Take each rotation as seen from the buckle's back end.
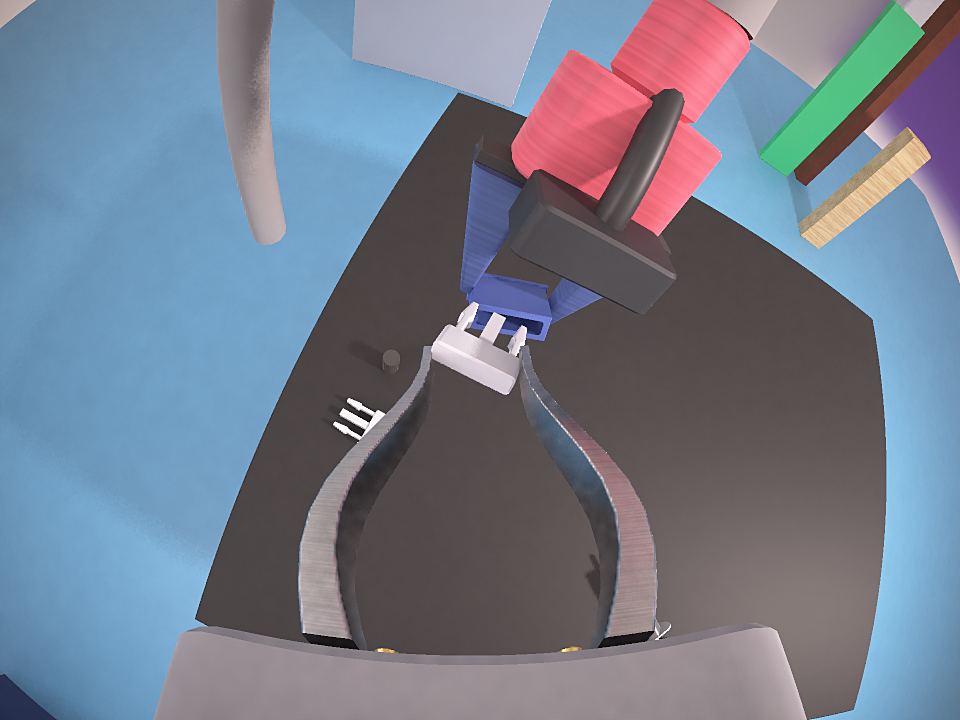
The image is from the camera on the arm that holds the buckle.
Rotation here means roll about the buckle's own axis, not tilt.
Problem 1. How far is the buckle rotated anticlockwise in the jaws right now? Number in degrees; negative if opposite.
-21

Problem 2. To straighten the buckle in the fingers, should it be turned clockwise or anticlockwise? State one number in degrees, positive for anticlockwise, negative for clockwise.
21
